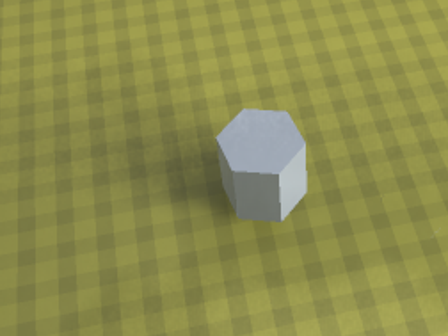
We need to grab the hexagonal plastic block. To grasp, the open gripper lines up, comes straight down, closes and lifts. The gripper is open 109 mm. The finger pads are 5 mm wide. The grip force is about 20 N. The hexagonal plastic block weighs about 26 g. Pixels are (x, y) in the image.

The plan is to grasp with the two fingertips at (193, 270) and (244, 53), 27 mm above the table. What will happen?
A finger catches its edge, and pushes it aside.
